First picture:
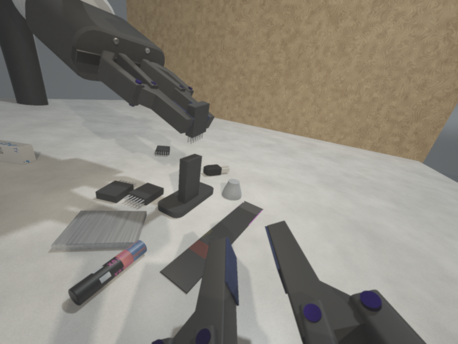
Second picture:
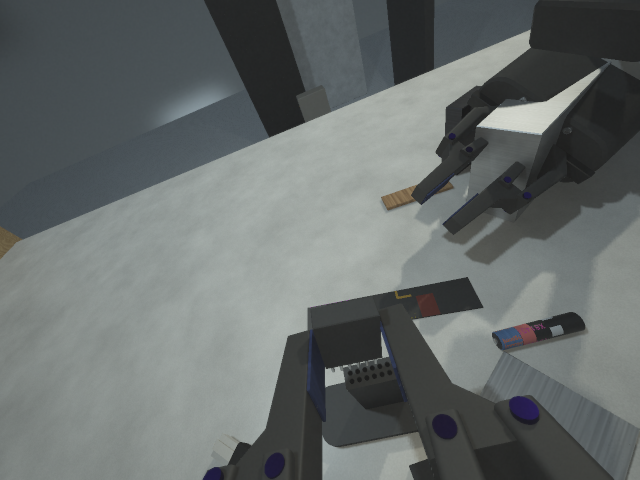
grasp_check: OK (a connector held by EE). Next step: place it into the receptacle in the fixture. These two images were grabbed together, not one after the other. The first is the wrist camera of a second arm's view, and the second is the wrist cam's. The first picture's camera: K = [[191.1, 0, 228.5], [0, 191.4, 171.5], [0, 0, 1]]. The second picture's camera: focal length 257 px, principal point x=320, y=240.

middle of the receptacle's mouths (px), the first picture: x=191, y=157
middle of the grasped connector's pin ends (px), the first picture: x=195, y=140
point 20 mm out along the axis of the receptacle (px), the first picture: x=192, y=137
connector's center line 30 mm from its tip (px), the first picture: x=198, y=109
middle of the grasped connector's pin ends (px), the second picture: x=353, y=362
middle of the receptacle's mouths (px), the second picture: x=369, y=372
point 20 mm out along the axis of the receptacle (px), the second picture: x=361, y=358
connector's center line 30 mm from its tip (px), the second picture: x=345, y=320
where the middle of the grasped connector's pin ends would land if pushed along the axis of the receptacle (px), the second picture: x=361, y=374
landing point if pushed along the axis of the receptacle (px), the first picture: x=194, y=156
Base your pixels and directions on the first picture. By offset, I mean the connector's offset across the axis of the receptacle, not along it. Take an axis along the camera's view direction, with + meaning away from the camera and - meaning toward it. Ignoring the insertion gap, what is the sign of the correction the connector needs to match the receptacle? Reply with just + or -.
-
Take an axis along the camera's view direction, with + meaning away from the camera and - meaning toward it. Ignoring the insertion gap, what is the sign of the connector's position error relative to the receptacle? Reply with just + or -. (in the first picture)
+
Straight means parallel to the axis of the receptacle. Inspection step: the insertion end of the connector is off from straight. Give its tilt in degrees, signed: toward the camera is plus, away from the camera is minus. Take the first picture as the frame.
-11°
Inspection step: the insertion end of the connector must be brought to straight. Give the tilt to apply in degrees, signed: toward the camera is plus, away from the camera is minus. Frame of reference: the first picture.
11°
